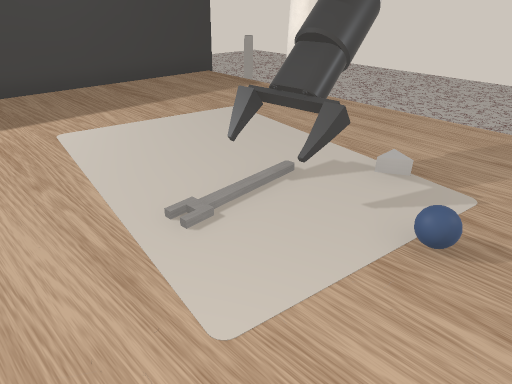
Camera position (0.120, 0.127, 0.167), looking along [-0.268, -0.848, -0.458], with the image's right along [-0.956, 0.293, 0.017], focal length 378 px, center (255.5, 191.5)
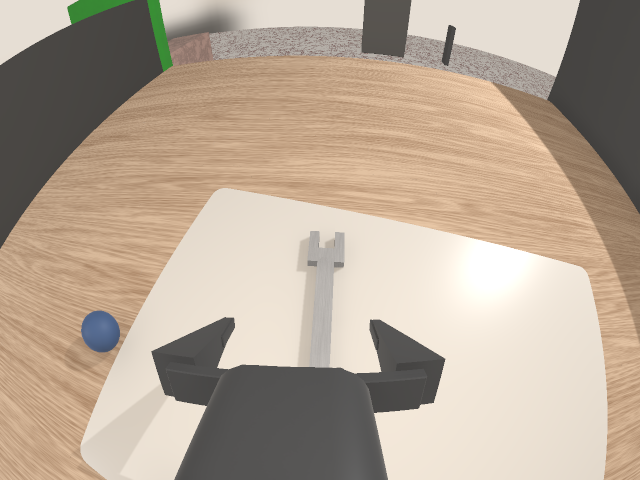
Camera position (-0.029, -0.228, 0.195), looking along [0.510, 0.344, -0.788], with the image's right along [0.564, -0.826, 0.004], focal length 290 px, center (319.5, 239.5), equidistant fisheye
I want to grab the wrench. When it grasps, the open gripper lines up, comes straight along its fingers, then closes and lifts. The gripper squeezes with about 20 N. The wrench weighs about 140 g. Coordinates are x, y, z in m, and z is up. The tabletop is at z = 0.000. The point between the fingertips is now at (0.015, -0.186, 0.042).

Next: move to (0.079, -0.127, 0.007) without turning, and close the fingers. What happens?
A finger hits the wrench on the way in.

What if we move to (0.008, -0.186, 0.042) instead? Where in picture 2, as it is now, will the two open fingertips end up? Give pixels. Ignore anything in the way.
(227, 330) and (363, 333)

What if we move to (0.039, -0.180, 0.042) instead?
(253, 286) and (379, 287)

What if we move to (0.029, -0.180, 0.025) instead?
(247, 310) and (367, 311)

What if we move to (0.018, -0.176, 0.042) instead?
(225, 307) and (356, 309)
